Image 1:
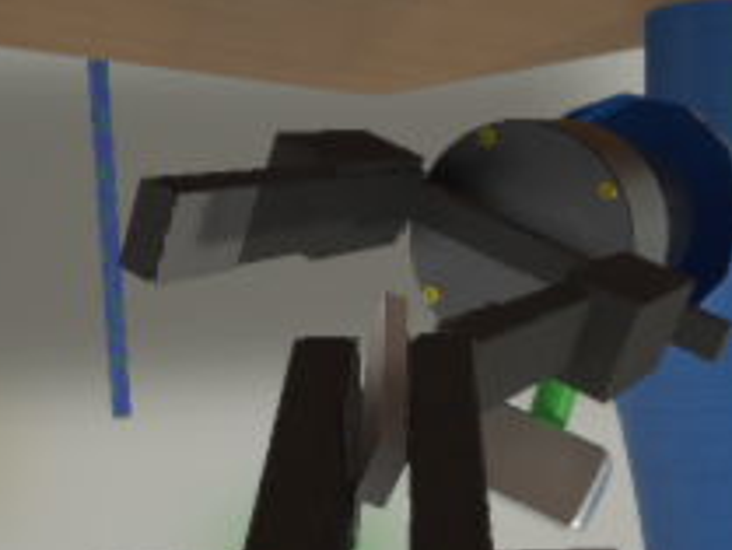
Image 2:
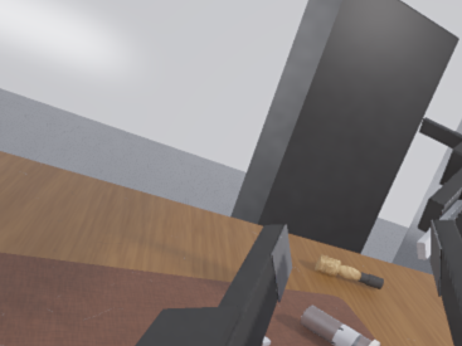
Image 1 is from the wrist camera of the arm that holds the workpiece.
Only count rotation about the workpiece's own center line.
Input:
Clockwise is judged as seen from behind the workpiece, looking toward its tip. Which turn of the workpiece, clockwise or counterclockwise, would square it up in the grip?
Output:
Counterclockwise
